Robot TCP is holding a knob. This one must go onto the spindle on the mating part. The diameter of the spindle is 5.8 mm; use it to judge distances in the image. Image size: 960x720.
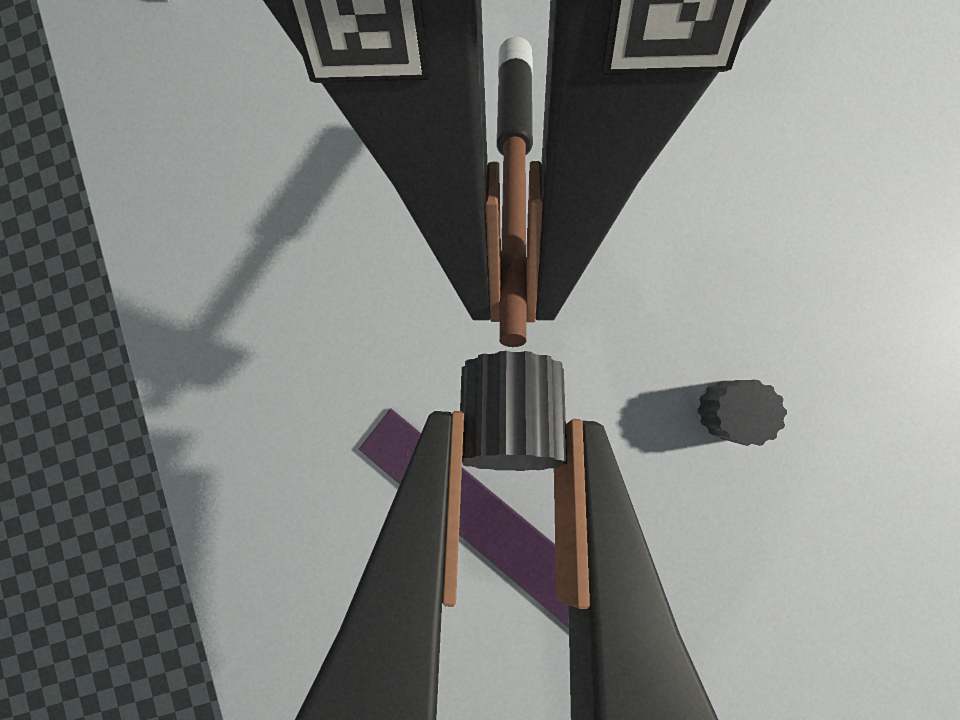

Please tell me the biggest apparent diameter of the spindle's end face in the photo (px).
27 px
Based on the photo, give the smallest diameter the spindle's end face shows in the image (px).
13 px
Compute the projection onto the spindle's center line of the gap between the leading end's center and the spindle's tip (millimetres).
6.6 mm
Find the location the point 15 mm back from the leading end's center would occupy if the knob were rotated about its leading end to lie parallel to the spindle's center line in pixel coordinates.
(511, 439)
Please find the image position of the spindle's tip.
(512, 340)
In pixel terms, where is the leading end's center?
(512, 368)
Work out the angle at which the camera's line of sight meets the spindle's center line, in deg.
61 degrees
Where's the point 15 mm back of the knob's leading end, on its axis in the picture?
(512, 441)
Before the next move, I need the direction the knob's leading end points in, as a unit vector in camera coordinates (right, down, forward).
[0.02, -0.94, 0.34]
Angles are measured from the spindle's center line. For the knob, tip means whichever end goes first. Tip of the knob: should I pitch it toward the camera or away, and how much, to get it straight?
Away, 7°
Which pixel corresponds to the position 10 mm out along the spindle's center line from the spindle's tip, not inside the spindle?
(512, 384)
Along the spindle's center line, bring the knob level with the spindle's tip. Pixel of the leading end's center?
(512, 340)
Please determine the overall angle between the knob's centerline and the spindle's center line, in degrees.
7 degrees
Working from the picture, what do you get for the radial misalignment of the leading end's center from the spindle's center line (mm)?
0.0 mm
